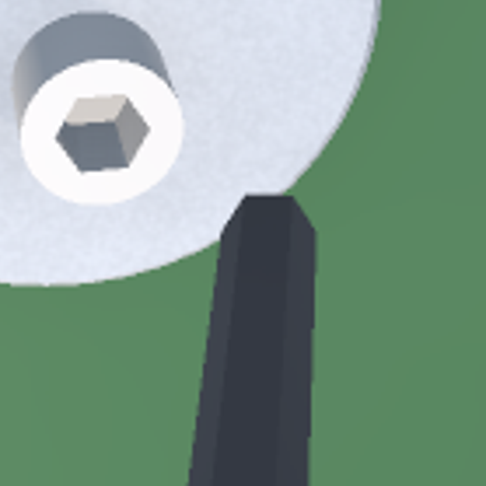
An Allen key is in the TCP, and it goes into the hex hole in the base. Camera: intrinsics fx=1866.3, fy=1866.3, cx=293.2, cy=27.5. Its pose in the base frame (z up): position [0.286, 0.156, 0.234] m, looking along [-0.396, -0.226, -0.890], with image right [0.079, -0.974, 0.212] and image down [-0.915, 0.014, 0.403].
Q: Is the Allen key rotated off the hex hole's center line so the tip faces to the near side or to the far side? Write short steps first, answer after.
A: Tip at [269, 229]
30 mm back along its center line: [250, 456]
If it were straight, that would be at [365, 468]
The difference has a component of 41.1 px to the near side
At about 12.76 px/mm, that's 41.1 / 12.76 = 3.2 mm
Its back end leans asin(3.2 / 30) = 6° that way, so its tip points to the far side
=> Far side
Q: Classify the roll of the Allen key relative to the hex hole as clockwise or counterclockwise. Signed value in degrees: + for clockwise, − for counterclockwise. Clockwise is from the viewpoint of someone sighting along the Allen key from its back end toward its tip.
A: 0
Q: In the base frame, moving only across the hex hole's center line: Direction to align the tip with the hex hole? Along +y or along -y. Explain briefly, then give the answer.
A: Move right ≈ -10.1 mm, along [0.33, -0.94, 0.00]
Move to the far side ≈ -4.9 mm, along [-0.94, -0.33, 0.00]
y: -10.1 × -0.94 + -4.9 × -0.33 = 11.1 mm
=> +y
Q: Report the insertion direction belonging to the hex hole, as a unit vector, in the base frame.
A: [0.00, 0.00, -1.00]
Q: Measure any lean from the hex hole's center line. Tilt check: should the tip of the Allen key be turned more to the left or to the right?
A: left
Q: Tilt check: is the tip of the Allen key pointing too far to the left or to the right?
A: right
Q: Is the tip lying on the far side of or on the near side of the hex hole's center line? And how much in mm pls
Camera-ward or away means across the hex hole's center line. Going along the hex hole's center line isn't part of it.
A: 4.9 mm to the far side
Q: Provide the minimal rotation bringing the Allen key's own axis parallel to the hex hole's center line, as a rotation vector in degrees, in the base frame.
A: [14, -2, 0]
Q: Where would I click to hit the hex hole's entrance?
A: [102, 133]
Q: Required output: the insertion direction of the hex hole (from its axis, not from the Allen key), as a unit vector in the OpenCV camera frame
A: [-0.21, -0.40, 0.89]
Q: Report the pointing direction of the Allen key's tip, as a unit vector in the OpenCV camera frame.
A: [0.03, -0.37, 0.93]
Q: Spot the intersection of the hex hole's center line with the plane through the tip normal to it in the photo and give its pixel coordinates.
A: [125, 220]
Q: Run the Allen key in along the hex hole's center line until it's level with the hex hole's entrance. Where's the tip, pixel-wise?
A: [234, 143]
